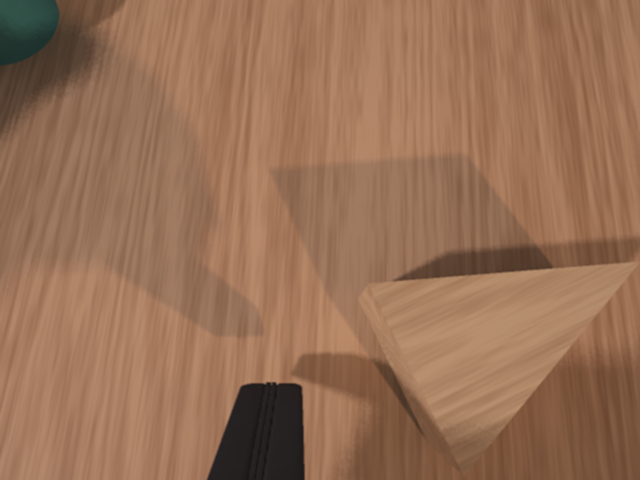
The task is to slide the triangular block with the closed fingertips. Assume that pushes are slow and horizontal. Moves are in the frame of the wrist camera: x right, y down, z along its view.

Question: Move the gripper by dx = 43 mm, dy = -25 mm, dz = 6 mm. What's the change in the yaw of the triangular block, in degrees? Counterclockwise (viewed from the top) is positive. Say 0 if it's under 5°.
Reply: -23
